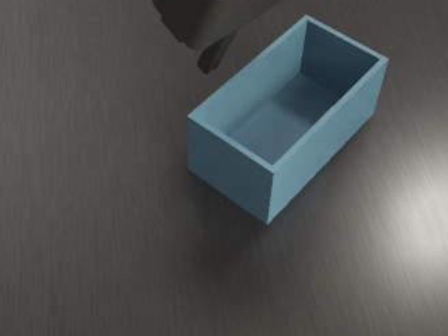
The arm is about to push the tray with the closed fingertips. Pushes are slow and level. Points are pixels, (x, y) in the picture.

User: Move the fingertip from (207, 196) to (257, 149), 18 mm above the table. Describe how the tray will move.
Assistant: It slides along with almost no turn.
